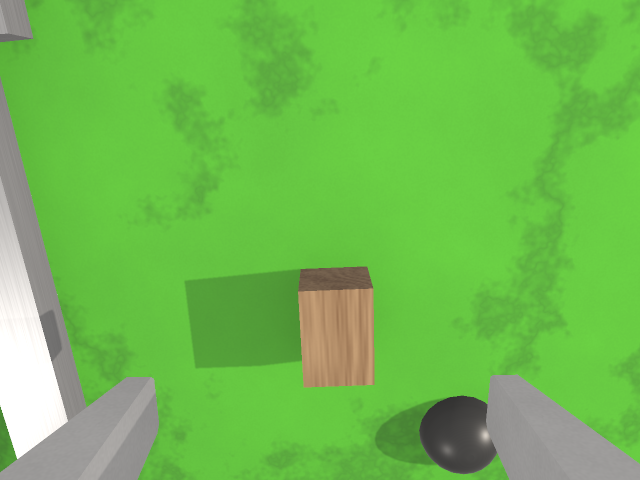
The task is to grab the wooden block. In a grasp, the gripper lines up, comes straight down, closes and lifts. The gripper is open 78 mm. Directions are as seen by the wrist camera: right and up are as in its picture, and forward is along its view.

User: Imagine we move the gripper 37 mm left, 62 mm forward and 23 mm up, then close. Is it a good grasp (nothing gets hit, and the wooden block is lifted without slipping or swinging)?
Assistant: No.

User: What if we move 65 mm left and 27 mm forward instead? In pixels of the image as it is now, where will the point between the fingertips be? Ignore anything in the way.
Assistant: (97, 369)

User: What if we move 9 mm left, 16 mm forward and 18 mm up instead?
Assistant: (289, 314)

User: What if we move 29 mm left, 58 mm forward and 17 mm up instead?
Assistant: (239, 297)

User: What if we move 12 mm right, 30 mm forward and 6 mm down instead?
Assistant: (361, 386)

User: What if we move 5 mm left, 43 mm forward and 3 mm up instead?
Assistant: (305, 347)

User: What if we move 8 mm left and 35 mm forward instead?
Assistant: (295, 363)

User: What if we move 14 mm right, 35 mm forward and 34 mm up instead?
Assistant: (368, 253)

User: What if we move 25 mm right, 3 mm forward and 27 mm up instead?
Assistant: (424, 286)
